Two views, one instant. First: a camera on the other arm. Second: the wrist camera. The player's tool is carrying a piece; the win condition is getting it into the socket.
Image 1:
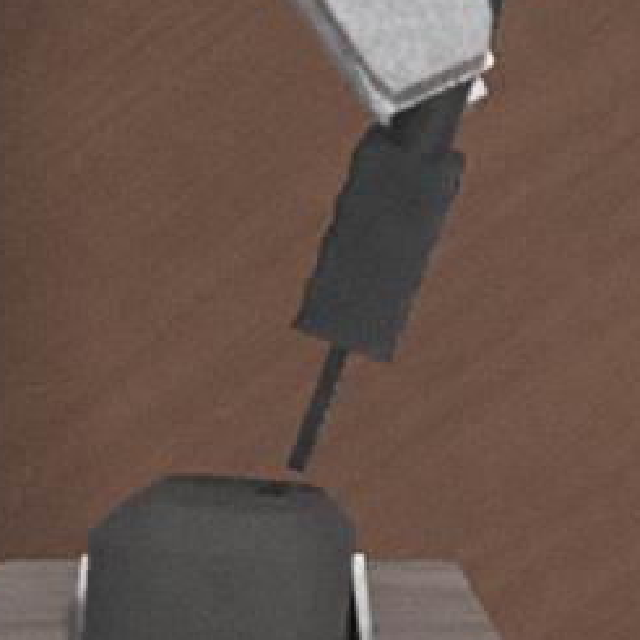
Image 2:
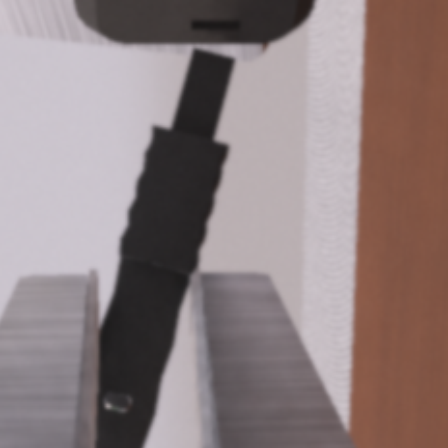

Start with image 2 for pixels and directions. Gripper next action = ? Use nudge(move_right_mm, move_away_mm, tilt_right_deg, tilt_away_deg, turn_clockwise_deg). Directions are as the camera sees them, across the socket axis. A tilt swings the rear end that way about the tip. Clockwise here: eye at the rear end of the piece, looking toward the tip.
nudge(0.2, -1.7, 17, -16, -1)
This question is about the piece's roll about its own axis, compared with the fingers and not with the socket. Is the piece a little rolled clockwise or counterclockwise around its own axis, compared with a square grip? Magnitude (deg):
Counterclockwise, 1.0°
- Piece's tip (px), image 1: (299, 459)
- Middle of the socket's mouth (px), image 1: (271, 492)
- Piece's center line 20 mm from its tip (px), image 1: (406, 172)
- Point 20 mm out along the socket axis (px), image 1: (293, 186)
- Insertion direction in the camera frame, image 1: [-0.07, 1.00, 0.02]
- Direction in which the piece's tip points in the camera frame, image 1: [-0.31, 0.90, 0.32]
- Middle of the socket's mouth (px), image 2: (215, 25)
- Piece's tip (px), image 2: (214, 54)
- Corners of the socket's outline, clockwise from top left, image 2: (191, 20), (240, 20), (239, 30), (190, 30)
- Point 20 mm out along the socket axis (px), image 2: (222, 206)
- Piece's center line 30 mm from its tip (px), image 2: (132, 352)
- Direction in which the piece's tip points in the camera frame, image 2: [0.26, -0.94, 0.23]
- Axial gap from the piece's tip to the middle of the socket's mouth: 2 mm
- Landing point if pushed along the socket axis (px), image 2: (213, 35)
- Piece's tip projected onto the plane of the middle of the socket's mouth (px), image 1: (297, 494)
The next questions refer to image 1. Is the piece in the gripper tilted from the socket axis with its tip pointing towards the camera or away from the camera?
Away
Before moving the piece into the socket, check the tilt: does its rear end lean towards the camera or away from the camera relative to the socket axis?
Towards
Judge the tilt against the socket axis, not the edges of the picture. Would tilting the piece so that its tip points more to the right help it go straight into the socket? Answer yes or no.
yes
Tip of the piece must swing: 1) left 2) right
2
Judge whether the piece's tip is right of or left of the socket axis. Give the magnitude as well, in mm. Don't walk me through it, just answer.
Right, 2 mm
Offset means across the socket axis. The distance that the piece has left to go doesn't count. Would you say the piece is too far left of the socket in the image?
No
